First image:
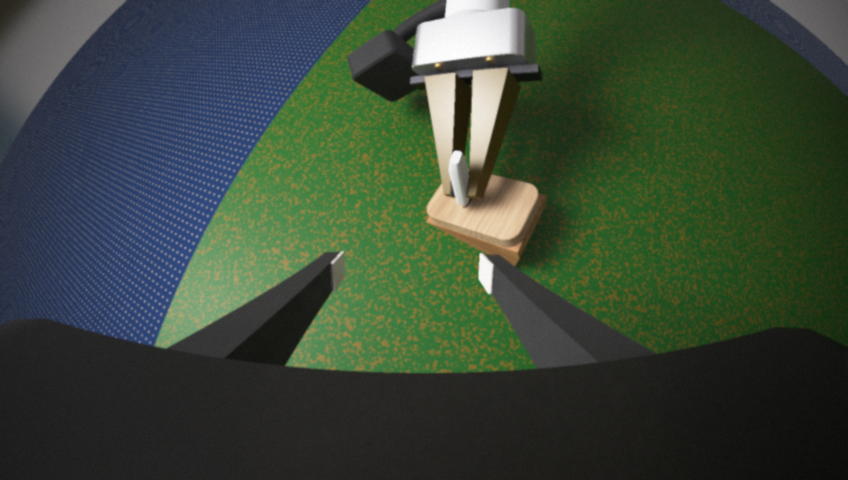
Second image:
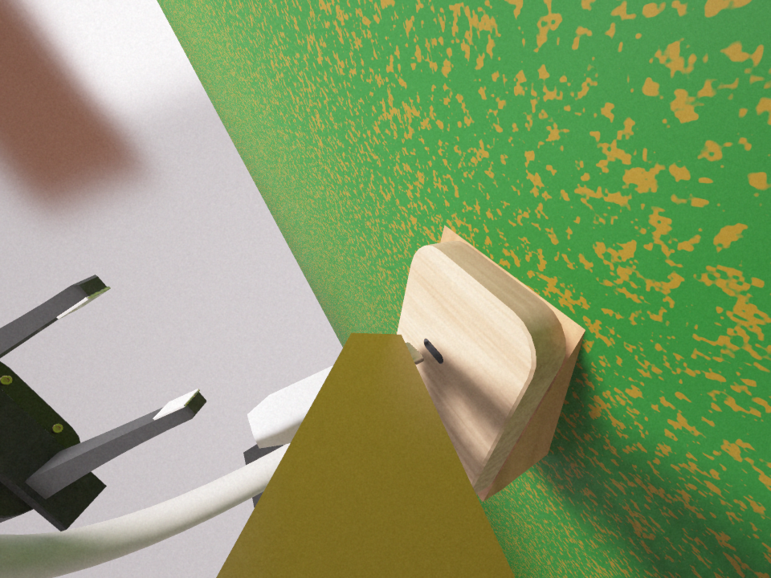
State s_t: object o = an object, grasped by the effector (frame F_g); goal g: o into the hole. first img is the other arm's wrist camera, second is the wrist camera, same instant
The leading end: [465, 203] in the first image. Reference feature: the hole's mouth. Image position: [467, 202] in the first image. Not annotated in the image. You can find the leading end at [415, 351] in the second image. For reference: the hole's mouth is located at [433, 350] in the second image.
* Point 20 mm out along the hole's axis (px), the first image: [458, 183]
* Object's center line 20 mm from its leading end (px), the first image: [461, 184]
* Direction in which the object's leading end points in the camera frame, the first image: [0.21, 0.46, 0.86]
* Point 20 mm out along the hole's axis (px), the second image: [368, 373]
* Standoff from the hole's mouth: 3.5 mm
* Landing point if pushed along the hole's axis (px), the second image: [426, 347]
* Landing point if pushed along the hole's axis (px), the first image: [467, 206]
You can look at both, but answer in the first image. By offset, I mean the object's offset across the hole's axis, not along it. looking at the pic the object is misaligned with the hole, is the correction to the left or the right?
to the right
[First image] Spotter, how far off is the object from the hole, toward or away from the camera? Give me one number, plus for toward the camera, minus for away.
+2.8 mm
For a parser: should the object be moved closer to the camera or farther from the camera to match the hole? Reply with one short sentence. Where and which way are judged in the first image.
It should be moved farther from the camera.
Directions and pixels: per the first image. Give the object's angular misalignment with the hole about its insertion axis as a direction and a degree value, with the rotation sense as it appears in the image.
anticlockwise 12 deg
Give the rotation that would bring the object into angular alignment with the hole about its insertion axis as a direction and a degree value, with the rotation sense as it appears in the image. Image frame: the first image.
clockwise 12 deg
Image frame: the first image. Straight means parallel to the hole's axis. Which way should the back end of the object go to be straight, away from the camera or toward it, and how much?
Away from the camera, 8 degrees.
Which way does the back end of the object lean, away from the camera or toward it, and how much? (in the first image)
Toward the camera, 8 degrees.
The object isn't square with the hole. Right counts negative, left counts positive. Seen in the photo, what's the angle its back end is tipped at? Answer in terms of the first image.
-7°
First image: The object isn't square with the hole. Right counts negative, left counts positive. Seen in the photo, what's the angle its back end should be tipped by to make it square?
7°
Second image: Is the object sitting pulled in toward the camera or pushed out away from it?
Pushed out away from the camera, 2.7 mm.
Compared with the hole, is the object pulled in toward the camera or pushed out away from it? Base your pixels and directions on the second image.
Pushed out
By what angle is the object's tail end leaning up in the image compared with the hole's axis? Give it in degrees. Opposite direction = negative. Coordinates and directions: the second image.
-7
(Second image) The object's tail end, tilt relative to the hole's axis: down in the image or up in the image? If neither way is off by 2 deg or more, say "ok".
Down
